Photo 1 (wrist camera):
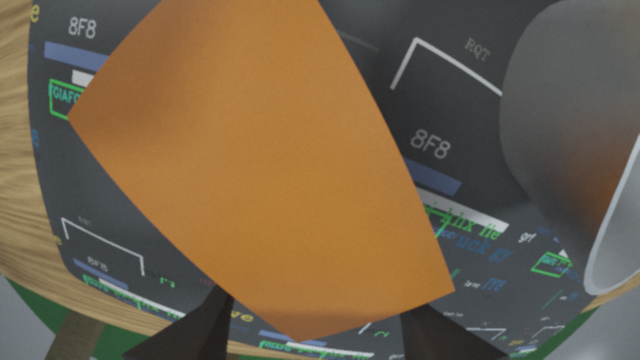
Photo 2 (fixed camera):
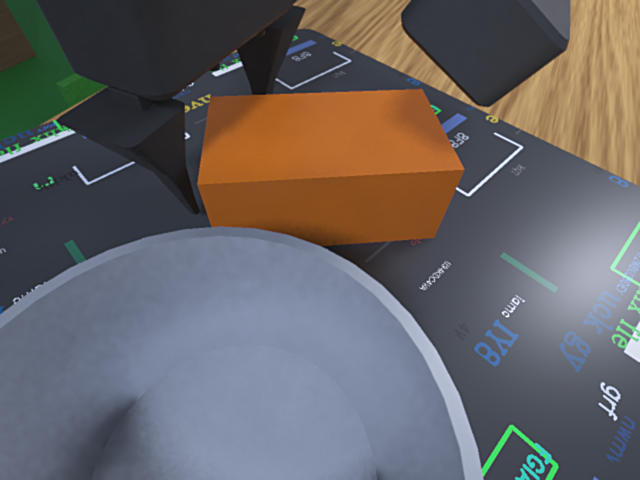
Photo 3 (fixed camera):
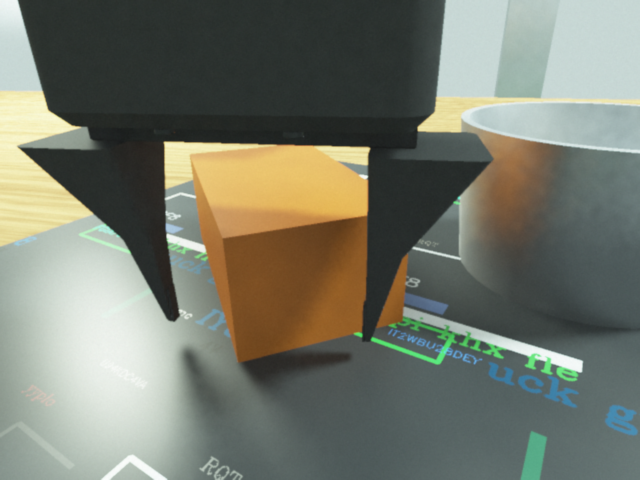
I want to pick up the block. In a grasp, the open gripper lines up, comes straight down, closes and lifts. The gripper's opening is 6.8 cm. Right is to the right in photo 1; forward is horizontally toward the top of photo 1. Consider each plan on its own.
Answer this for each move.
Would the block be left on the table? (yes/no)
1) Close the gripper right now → yes
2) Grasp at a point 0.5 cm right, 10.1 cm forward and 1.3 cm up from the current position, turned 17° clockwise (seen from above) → yes
